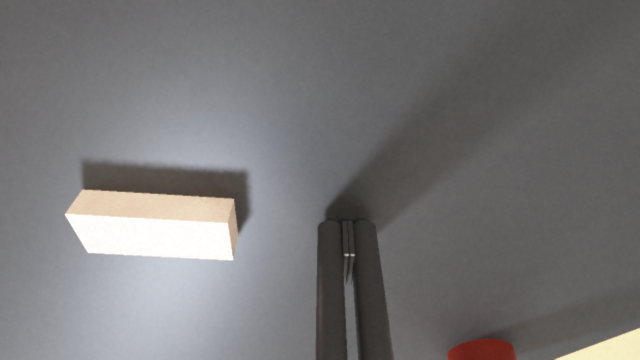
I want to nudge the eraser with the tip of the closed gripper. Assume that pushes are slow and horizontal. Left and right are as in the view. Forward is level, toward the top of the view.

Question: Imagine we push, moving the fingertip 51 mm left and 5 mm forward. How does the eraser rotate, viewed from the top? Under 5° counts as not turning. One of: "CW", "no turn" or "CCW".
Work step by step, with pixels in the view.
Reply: The push goes from (346, 236) to (224, 228).
In the view, it goes mostly left.
The center of mass is at (160, 225).
The push's line passes through the center of mass.
Pushing left, through the center of mass, slides it with almost no turn.
Answer: no turn
